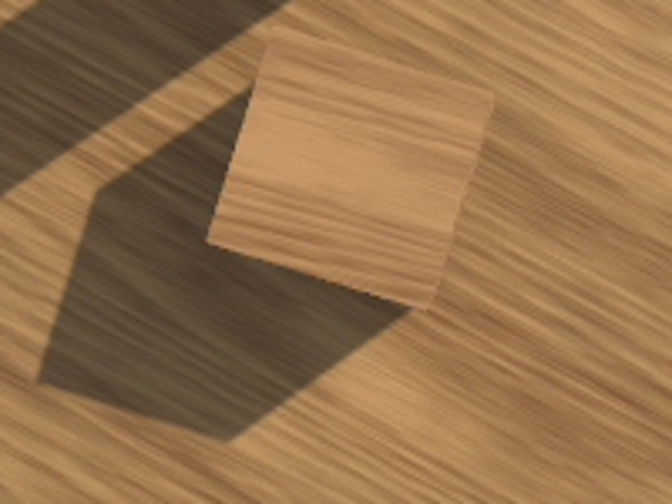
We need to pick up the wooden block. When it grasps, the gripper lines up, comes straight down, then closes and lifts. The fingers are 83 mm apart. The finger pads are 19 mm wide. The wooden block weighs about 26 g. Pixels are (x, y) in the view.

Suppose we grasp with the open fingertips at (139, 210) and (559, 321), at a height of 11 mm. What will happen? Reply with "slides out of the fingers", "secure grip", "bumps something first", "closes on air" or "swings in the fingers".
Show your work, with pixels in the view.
Way in: clear.
The fingers overlap it by 17 mm from their tips.
Width at the pads: 39 mm
Once gripped, the pads press on it head-on.
Weight: about 26 g
Center of mass: (360, 169), 17 mm horizontally from the middle of where it's gripped
The pads can hold that.
Answer: secure grip
